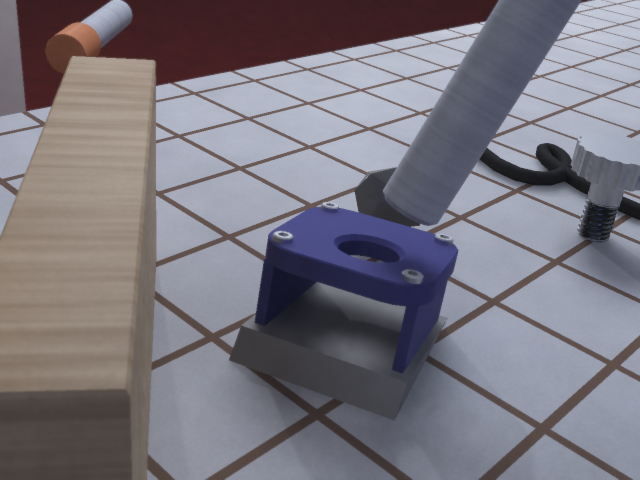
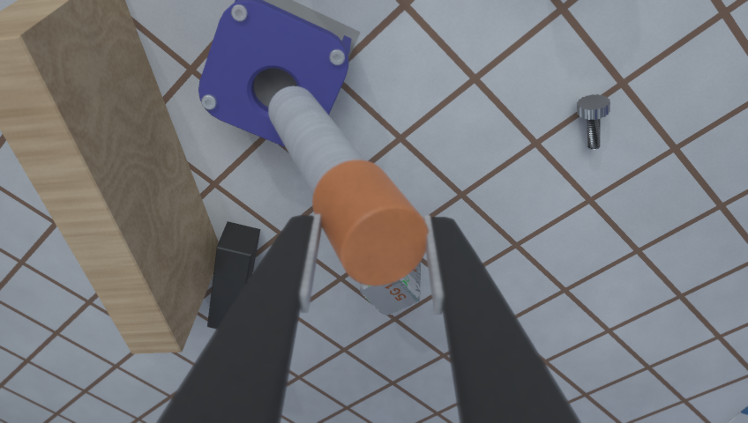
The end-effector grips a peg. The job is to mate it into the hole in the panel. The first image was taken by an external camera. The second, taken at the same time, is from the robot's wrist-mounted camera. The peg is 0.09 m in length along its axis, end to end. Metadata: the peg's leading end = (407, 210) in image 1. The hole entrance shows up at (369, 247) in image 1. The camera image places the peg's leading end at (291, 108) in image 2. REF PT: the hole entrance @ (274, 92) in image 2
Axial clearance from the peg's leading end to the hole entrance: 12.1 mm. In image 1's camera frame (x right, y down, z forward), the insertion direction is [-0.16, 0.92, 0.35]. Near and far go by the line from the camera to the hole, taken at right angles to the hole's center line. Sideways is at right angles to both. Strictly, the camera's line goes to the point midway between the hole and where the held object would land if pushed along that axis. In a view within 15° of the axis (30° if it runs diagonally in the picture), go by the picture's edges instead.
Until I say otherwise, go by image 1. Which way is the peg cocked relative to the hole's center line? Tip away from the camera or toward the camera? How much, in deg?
Toward, 4 degrees
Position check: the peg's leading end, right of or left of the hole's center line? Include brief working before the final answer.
Tip at (407, 210), hole at (369, 247)
Gap along the axis ≈ 12.1 mm
Pushed straight in, it lands at (398, 253)
Its miss has a component of 29.3 px right
Scale that way ≈ 3.8 px/mm
Offset = 29.3 / 3.8 = 7.7 mm
Answer: Right
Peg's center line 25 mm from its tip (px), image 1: (460, 127)
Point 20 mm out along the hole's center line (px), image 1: (384, 175)
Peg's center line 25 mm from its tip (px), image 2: (310, 135)
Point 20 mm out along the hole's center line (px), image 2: (265, 112)
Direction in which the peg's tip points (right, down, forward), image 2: [-0.34, -0.47, 0.82]
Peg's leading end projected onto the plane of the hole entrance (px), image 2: (296, 96)
